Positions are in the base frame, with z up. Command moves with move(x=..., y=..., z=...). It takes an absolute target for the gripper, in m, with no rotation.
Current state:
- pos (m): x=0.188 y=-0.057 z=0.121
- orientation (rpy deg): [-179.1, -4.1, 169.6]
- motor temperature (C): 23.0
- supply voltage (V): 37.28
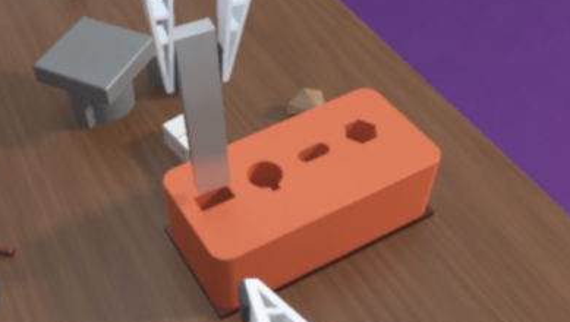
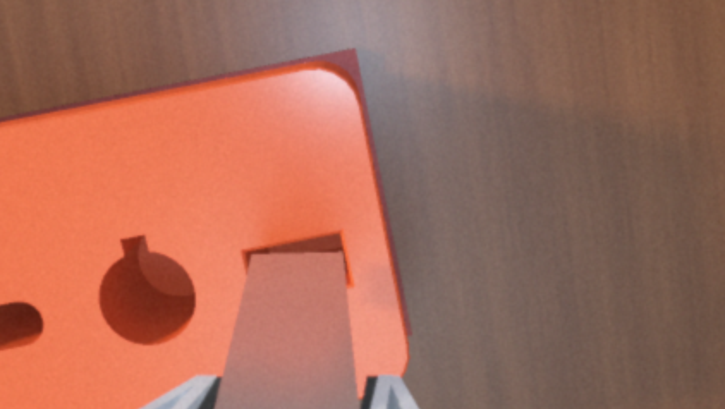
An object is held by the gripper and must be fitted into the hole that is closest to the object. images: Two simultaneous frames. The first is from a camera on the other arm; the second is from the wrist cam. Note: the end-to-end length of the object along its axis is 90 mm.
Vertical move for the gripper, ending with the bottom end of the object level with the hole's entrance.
move(x=0.188, y=-0.057, z=0.109)

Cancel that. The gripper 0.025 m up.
move(x=0.188, y=-0.057, z=0.146)

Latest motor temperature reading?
23.0 C
